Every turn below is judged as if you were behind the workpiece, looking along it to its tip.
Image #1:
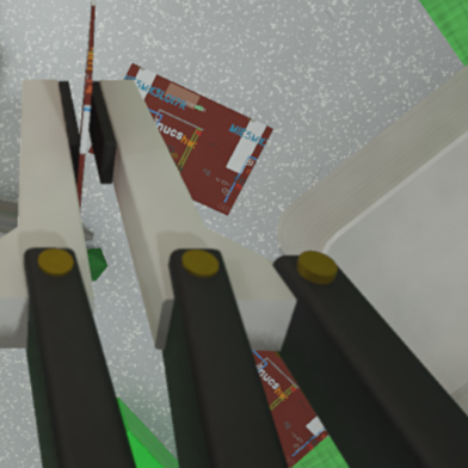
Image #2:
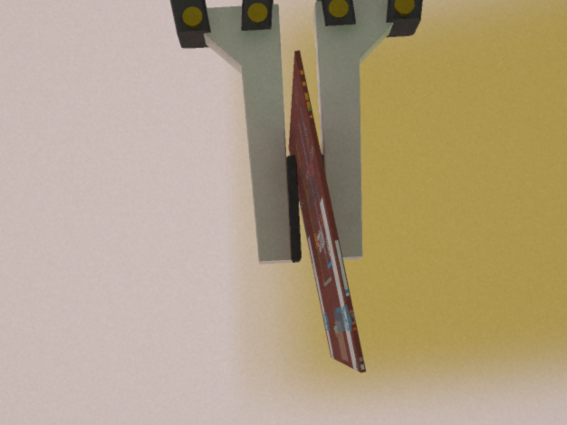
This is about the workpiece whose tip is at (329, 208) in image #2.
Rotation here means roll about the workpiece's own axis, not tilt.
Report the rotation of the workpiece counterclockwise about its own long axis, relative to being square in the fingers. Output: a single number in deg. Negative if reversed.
-8

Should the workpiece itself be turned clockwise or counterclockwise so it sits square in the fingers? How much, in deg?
8° counterclockwise
